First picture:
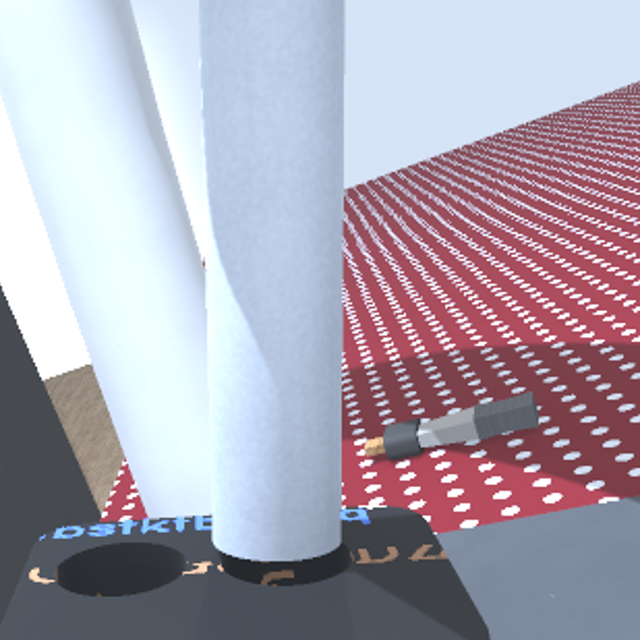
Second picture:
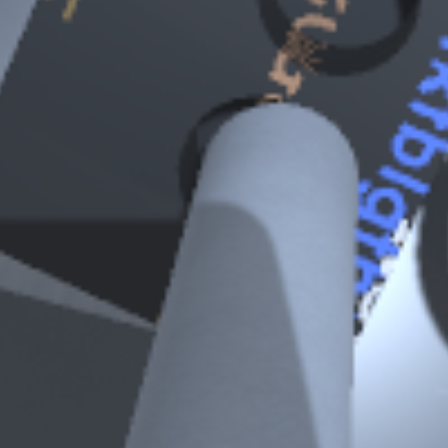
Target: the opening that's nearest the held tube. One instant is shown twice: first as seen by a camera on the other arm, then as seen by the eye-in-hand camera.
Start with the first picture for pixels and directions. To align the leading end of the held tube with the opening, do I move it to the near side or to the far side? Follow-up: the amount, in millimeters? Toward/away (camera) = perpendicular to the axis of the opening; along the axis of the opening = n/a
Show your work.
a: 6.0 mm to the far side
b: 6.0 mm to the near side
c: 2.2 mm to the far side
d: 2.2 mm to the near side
The first picture: tip at x=276, y=539, opening at x=286, y=557
The second picture: tip at x=279, y=179, opening at x=257, y=174
Let g be the gap along the axis, d the offset away from the first picture's camera, and s the offset to the right in the first picture
s ≈ -1.1 mm
In the first picture it looks 2.3 mm out along the axis: 0.92 g + 0.4 d = 2.3
In the second picture it looks 2.3 mm across the axis (right is positive): 0.99 d - 0.12 s = 2.3
Solving: g = 1.5 mm, d = 2.2 mm
=> d
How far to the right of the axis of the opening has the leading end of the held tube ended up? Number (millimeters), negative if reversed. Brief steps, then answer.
Tip at x=276, y=539, opening at x=286, y=557
Gap along the axis ≈ 1.6 mm
Pushed straight in, it lands at x=277, y=551
Its miss has a component of 8.8 px left
Scale that way ≈ 8.12 px/mm
Offset = 8.8 / 8.12 = 1.1 mm
=> -1.1
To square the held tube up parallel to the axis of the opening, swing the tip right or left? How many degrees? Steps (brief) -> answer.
Tip at x=276, y=539
50 mm back along its center line: x=272, y=115
If it were straight, that would be at x=256, y=115
The difference has a component of 16.5 px right
At about 9.06 px/mm, that's 16.5 / 9.06 = 1.8 mm
Its back end leans asin(1.8 / 50) = 2° that way, so its tip points left
=> 2° right
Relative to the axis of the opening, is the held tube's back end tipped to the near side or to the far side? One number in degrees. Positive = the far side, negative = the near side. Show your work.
If it were straight, the held tube would be seen about 68° from end-on
It's seen about 71° from end-on
Its back end leans 71 - 68 = 3° to the far side, so its tip points to the near side
=> +3
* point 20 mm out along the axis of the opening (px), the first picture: x=279, y=399
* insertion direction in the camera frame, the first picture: [0.06, 0.95, 0.30]
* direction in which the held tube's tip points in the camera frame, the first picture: [0.02, 0.97, 0.25]
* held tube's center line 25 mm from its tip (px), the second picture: x=268, y=257
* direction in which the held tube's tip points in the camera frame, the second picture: [0.13, -0.21, 0.97]
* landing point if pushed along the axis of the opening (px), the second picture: x=280, y=175
